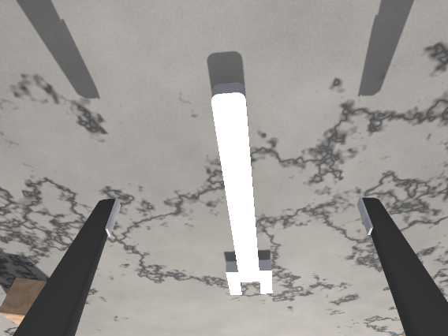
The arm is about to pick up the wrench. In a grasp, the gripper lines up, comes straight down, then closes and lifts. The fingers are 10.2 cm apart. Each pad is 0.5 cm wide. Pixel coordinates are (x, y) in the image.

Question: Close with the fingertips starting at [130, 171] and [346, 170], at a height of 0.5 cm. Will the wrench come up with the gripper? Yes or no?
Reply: Yes
